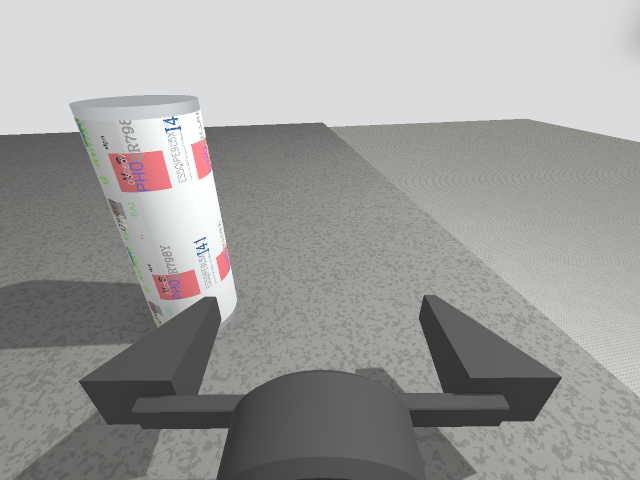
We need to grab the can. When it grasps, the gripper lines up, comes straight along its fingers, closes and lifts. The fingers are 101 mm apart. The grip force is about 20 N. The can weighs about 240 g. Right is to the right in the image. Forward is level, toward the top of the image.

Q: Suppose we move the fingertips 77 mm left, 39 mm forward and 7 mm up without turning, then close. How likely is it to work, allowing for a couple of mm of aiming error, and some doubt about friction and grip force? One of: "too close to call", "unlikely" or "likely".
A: likely
